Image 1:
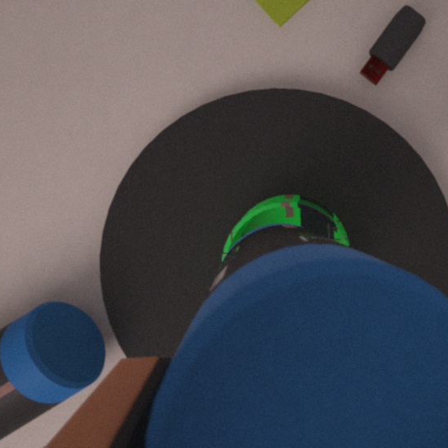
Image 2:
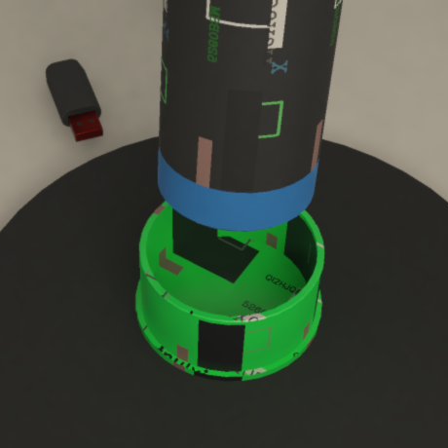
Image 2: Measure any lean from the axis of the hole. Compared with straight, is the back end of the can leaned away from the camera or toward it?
Away from the camera

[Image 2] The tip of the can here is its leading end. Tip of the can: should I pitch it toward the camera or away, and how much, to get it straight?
Away, 10°

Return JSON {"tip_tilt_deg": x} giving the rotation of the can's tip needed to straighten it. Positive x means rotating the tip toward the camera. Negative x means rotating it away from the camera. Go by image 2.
{"tip_tilt_deg": -10}
